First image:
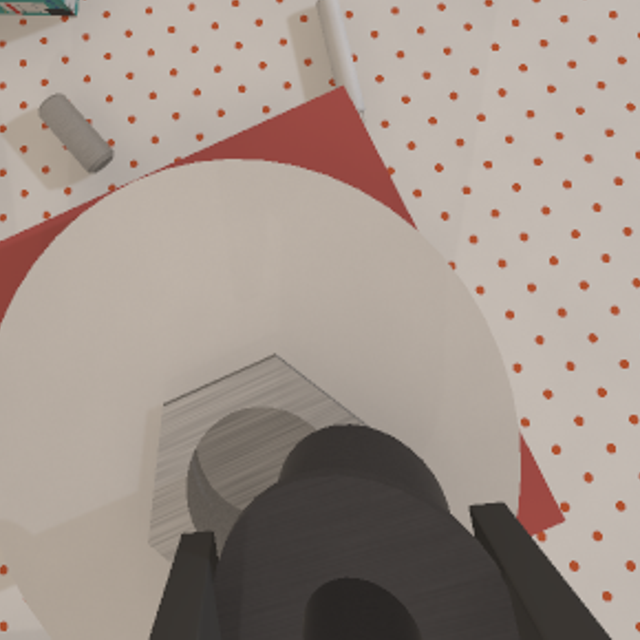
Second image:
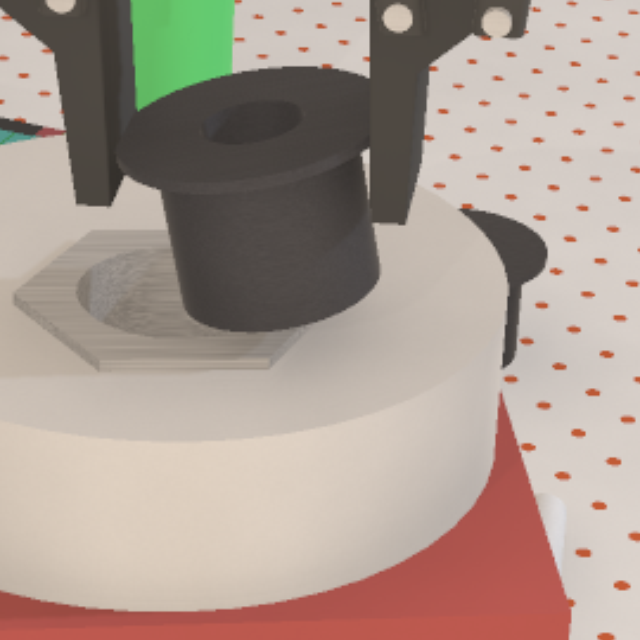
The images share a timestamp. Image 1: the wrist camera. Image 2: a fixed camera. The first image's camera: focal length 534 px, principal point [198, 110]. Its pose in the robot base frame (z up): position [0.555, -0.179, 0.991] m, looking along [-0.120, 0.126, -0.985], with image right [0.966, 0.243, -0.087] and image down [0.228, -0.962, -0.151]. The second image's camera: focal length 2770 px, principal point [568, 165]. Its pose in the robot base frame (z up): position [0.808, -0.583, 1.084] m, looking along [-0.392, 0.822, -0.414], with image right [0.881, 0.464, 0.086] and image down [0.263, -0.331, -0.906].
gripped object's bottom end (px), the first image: [360, 513]
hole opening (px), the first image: [265, 491]
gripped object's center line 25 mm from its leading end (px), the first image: [361, 616]
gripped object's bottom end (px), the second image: [281, 284]
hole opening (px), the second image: [176, 291]
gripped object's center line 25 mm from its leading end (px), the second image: [256, 147]
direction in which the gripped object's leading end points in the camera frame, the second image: [0.12, 0.90, 0.42]
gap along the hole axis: 5.4 mm
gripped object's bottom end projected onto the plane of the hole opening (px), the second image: [280, 312]
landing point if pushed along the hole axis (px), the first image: [355, 498]

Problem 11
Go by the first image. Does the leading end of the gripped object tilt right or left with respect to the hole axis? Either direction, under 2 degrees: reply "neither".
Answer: right

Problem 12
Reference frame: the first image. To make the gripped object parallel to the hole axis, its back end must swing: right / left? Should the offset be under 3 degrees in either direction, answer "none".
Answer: right

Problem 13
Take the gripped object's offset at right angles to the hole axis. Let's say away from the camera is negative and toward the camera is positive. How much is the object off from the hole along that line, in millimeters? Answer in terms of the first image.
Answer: -4.0 mm

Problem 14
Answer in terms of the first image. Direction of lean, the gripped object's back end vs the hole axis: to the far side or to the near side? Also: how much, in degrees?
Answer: far side, 1 degree

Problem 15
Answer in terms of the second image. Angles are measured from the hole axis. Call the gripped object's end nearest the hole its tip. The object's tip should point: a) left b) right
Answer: a

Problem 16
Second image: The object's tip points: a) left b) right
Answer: b
